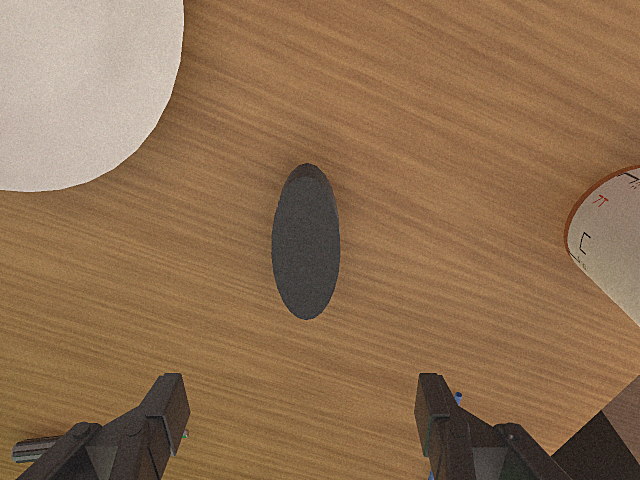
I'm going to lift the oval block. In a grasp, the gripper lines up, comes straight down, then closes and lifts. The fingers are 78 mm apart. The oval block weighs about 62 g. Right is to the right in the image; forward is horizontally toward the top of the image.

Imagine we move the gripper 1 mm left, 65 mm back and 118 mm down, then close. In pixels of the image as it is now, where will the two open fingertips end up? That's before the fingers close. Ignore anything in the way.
(253, 320) and (370, 320)

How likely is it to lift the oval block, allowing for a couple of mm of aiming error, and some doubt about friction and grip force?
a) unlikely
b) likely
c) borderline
a

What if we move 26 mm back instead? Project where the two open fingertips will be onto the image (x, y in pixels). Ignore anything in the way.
(197, 442) and (408, 442)

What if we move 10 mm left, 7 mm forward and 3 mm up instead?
(150, 385) and (389, 385)

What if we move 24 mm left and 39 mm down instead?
(158, 319) and (341, 319)

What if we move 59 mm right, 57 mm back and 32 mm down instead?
(348, 424) and (515, 425)

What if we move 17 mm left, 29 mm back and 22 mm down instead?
(173, 399) and (358, 399)

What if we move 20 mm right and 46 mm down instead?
(263, 310) and (442, 309)

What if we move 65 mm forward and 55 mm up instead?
(9, 377) and (536, 376)
